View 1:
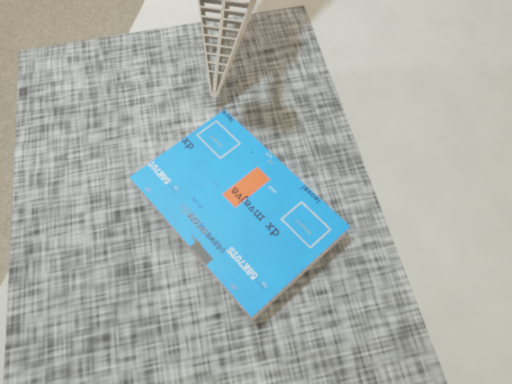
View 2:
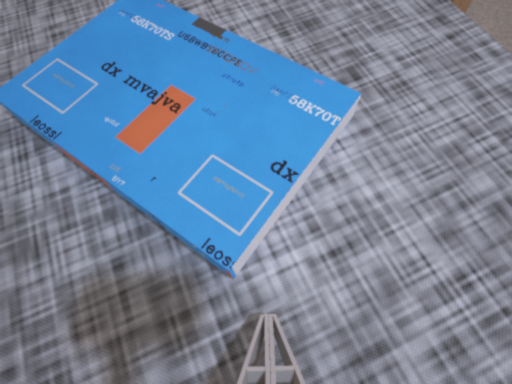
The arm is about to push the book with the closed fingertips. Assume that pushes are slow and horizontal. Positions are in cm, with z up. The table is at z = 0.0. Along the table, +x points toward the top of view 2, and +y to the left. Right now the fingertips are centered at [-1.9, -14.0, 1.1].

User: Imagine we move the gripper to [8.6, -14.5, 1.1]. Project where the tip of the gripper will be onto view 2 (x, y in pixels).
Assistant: [273, 125]

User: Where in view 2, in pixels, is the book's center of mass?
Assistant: [175, 105]

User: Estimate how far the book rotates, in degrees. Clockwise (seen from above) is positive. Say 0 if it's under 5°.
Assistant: -19

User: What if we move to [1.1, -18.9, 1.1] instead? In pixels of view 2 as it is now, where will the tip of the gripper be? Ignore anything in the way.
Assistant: [371, 252]

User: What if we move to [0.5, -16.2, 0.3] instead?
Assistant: [312, 269]

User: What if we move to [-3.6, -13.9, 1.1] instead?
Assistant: [265, 366]

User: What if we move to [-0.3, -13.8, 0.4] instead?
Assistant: [262, 287]
